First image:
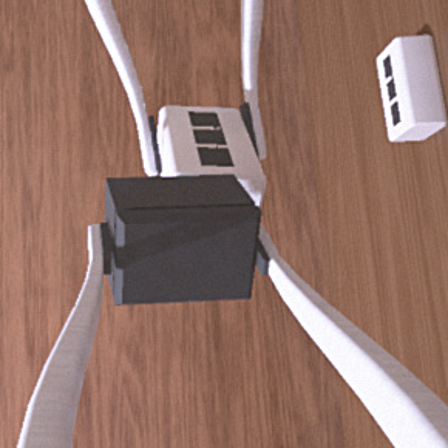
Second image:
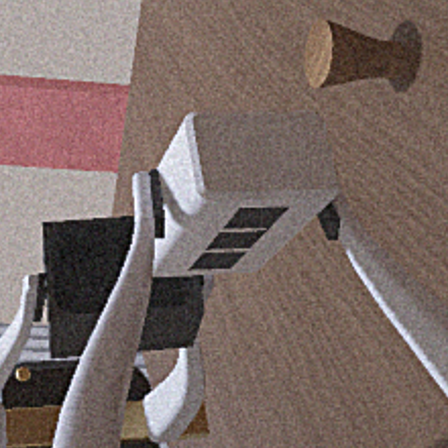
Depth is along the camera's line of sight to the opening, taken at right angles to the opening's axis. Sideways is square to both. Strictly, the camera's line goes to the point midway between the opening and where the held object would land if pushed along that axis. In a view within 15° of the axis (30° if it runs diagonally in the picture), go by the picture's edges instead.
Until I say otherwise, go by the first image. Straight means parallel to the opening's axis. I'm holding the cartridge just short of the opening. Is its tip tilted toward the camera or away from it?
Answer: Away from the camera.

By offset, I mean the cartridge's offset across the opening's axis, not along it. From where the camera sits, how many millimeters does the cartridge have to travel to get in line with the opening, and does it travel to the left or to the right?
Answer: 14.5 mm, to the left

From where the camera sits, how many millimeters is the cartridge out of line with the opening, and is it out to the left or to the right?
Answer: 14.5 mm, to the right

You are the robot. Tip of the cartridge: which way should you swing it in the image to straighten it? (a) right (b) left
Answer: a

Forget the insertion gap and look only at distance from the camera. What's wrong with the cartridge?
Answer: Too far from the camera.

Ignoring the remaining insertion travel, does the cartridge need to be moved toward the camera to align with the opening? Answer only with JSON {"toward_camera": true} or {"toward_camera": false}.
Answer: {"toward_camera": true}
